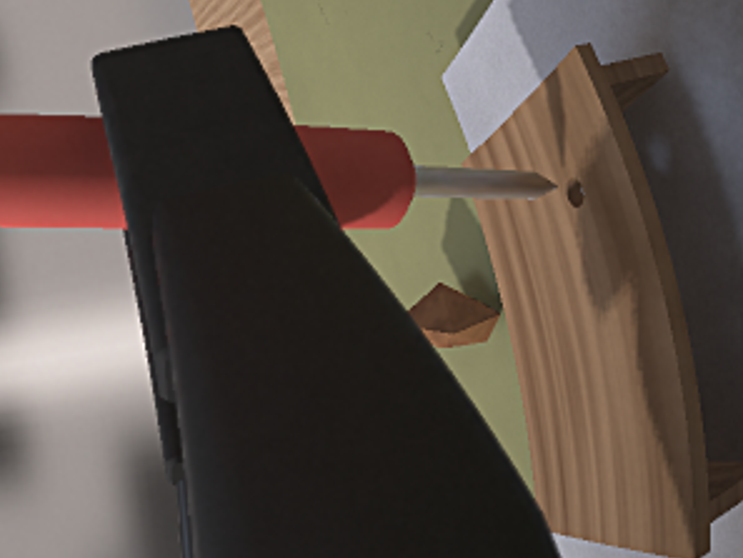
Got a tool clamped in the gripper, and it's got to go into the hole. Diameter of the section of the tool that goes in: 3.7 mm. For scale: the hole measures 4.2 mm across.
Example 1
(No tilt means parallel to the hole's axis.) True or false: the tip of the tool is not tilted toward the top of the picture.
True
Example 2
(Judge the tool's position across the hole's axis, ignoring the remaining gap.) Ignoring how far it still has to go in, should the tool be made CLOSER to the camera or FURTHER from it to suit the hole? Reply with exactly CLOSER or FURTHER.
CLOSER
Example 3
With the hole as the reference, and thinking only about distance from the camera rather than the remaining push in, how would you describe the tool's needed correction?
Closer to the camera
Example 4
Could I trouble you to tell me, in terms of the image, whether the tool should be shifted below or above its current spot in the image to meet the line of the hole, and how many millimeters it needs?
Below, 1.5 mm
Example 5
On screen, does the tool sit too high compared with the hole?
Yes
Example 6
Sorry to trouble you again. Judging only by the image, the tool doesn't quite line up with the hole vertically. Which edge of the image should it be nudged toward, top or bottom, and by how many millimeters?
Bottom, 1.5 mm
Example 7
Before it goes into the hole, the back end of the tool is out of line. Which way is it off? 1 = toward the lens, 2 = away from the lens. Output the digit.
1
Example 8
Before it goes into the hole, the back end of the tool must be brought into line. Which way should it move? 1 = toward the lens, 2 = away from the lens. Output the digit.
2
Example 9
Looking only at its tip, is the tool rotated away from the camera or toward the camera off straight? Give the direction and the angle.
Away from the camera, 14°
